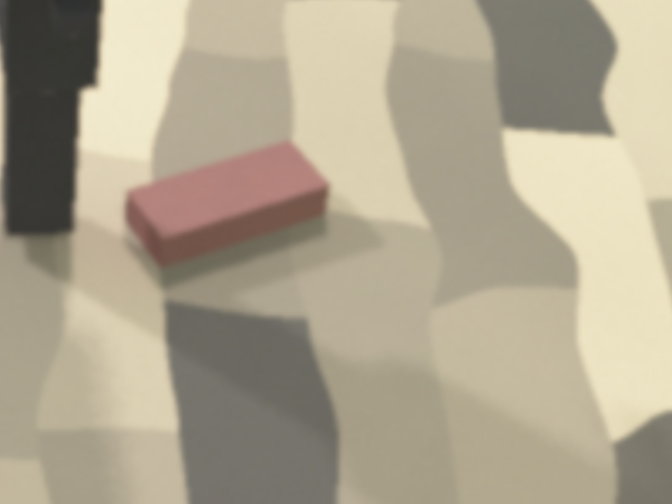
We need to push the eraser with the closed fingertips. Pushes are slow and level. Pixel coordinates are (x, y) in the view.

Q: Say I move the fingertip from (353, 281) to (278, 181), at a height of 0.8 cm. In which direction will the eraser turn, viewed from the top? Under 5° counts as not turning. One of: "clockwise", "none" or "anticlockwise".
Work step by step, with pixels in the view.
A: In the view, it goes mostly up.
The center of mass is at (226, 202). Projected to the push's height, it's at (227, 198).
The push's line passes right of the center of mass.
Pushing up, right of the center of mass, turns it counterclockwise.
Answer: anticlockwise
